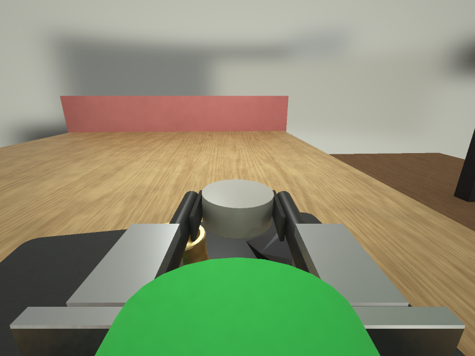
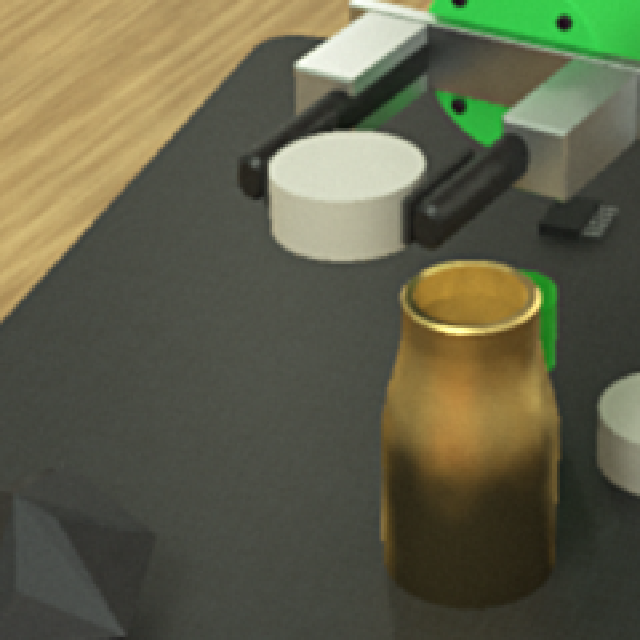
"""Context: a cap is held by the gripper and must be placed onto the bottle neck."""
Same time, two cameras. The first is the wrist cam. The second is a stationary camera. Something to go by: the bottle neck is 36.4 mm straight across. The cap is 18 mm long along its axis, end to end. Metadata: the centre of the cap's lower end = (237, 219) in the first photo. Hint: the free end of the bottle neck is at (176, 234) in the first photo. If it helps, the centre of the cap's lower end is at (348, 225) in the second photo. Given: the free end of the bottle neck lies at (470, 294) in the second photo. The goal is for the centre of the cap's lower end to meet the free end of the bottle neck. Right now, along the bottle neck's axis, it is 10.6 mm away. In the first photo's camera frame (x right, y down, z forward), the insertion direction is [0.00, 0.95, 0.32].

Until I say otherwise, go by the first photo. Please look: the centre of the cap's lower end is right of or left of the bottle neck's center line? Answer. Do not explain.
right

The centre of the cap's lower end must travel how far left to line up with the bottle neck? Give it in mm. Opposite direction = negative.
37.4

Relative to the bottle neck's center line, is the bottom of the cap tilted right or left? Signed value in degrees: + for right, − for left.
-1

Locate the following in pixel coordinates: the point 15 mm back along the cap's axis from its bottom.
(237, 196)

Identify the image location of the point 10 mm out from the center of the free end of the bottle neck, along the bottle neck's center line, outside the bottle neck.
(174, 219)

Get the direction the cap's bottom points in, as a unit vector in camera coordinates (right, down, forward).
[-0.03, 0.94, 0.34]

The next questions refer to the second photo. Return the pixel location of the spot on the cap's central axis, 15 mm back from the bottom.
(346, 175)

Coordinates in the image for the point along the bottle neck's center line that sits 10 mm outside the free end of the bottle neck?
(470, 262)

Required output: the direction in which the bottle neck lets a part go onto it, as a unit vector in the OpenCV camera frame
[0.10, 0.83, 0.56]

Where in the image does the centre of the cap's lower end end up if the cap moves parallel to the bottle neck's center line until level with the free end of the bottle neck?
(349, 258)

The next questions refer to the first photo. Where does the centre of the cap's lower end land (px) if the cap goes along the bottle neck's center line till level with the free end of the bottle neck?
(237, 234)
